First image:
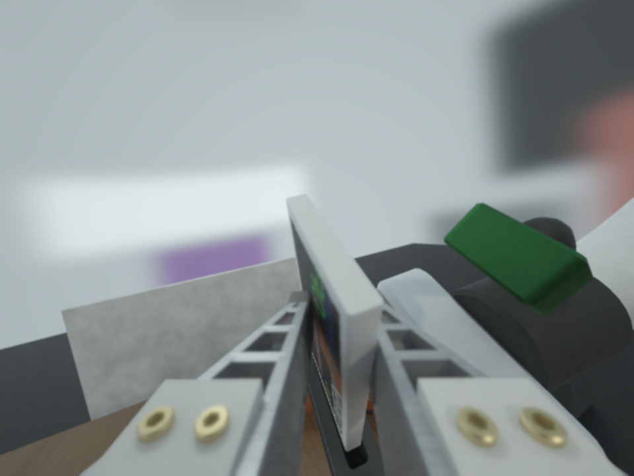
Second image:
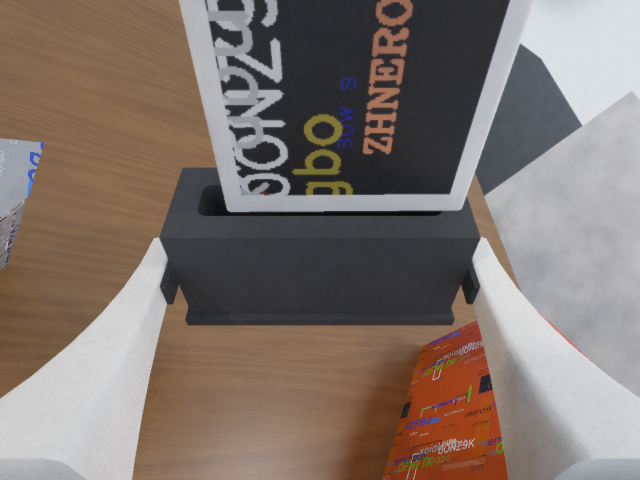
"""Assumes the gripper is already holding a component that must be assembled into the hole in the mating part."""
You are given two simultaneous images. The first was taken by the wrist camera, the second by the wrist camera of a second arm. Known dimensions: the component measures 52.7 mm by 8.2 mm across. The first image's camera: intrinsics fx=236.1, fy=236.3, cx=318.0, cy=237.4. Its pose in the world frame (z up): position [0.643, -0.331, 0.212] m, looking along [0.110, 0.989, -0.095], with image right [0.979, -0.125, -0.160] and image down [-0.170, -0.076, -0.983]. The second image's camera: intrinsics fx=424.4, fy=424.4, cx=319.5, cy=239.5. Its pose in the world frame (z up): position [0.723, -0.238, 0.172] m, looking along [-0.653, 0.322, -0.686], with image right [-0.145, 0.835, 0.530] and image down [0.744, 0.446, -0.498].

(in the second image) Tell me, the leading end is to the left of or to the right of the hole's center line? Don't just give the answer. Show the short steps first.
Leading end at [343, 198], hole at [319, 199]
Gap along the axis ≈ 0.1 mm
Pushed straight in, it lands at [343, 199]
Its miss has a component of 23.9 px to the right
Scale that way ≈ 4.37 px/mm
Offset = 23.9 / 4.37 = 5.5 mm
=> right

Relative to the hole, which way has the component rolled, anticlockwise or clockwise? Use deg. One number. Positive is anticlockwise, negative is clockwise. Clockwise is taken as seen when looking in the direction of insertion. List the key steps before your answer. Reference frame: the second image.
Across its leading end, its midline runs from [228, 199] to [458, 198]
Matched to the hole, that would run from [228, 198] to [459, 198]
So it's rolled about 1° anticlockwise
=> 1

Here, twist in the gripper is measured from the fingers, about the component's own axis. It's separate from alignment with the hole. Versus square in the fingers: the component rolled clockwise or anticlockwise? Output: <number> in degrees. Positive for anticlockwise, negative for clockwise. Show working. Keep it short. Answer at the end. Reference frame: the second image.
Across its leading end, its midline runs from [228, 199] to [458, 198]
Square in the fingers, that would run from [241, 172] to [460, 228]
So it's rolled about 21° anticlockwise
=> 21

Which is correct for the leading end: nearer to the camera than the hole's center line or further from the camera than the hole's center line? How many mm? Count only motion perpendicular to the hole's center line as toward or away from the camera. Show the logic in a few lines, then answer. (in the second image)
The second image: leading end at [343, 198], hole at [319, 199]
The first image: leading end at [332, 390], hole at [336, 401]
Let g be the gap along the axis, d the offset away from the second image's camera, and s the offset to the right in the second image
s ≈ 5.5 mm
In the second image it looks 0.2 mm out along the axis: 0.73 g + 0.69 d - 0.03 s = 0.2
In the first image it looks -2.0 mm across the axis (right is positive): -0.96 d - 0.29 s = -2.0
Solving: g = 0.1 mm, d = 0.4 mm
=> 0.4 mm further
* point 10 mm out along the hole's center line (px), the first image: [336, 394]
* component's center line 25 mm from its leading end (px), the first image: [331, 371]
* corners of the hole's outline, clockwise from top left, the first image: [312, 357], [327, 351], [370, 460], [349, 471]
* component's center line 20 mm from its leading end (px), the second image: [348, 123]
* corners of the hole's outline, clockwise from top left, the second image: [204, 184], [435, 184], [444, 216], [195, 216]
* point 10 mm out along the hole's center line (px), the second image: [319, 165]
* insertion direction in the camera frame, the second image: [0.00, 0.66, 0.75]
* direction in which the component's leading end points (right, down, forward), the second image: [0.00, 0.66, 0.75]
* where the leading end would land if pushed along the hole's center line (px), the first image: [332, 390]

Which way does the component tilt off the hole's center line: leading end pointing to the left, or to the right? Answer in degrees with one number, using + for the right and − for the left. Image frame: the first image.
0

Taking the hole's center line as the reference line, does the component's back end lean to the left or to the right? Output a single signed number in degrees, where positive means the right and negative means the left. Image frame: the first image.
0
